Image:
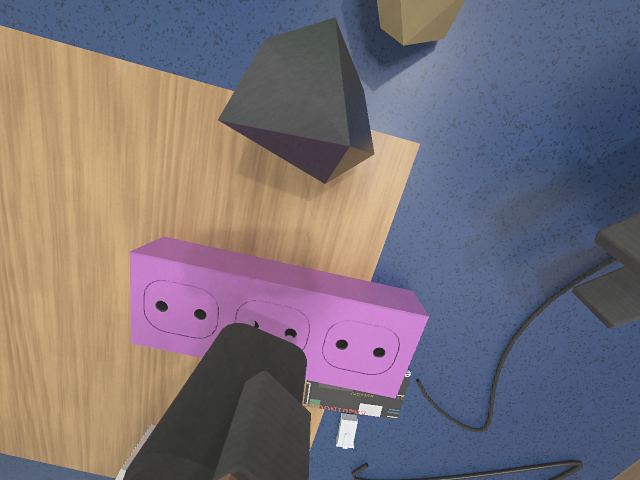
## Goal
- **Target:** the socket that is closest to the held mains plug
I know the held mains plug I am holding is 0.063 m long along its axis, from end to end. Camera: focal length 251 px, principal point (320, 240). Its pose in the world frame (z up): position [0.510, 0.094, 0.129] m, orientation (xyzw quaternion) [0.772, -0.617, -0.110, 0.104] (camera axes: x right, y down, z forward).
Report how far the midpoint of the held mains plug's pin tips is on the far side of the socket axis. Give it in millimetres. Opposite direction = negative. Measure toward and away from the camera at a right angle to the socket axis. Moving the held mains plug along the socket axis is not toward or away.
-6
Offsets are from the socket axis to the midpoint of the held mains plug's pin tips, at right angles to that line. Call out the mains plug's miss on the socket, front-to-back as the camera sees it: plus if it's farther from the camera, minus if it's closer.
-6 mm
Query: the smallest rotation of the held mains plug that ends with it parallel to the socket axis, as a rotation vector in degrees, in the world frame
[0, -2, 0]
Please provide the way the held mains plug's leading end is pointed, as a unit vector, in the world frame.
[-0.03, 0.00, -1.00]
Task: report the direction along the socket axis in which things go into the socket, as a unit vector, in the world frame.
[0.00, 0.00, -1.00]
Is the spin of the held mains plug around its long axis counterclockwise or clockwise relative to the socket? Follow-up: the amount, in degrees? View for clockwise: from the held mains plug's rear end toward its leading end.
13° clockwise
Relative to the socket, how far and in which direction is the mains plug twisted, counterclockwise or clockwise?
It's twisted 13° clockwise.
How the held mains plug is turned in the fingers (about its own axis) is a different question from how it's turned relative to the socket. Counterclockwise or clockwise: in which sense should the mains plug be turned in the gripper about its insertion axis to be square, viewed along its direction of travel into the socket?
Clockwise
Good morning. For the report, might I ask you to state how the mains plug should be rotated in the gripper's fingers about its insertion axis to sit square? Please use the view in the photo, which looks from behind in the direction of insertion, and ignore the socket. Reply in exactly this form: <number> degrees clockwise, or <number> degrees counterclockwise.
27 degrees clockwise
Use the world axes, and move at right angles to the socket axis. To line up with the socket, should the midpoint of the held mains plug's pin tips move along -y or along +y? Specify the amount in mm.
0 mm
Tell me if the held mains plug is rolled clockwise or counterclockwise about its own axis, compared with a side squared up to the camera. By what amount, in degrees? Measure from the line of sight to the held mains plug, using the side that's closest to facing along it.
5° clockwise
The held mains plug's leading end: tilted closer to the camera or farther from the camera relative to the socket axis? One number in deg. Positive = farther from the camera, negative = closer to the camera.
2
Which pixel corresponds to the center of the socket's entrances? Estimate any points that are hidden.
(271, 329)
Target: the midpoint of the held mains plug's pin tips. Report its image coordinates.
(270, 330)
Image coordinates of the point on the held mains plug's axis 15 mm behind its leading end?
(261, 354)
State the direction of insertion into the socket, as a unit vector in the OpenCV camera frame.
[0.04, -0.30, 0.95]
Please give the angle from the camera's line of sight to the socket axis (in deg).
39
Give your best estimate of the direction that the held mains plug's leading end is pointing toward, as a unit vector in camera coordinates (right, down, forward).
[0.04, -0.27, 0.96]
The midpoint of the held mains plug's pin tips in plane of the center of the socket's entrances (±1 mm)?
no
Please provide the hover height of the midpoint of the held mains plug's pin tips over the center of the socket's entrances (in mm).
9
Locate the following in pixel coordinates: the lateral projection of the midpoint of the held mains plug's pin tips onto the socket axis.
(267, 341)
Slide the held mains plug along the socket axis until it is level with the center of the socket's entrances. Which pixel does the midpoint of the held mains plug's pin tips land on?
(274, 318)
